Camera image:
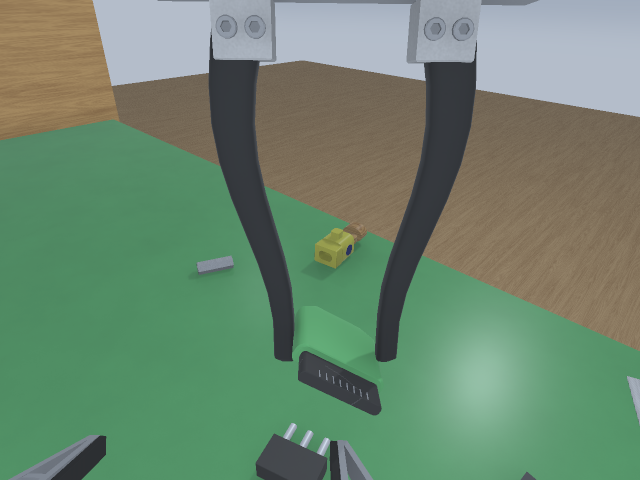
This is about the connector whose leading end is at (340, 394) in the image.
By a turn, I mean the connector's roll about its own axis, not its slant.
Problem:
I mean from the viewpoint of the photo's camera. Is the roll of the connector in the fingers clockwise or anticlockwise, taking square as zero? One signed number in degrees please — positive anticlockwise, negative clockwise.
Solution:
-30
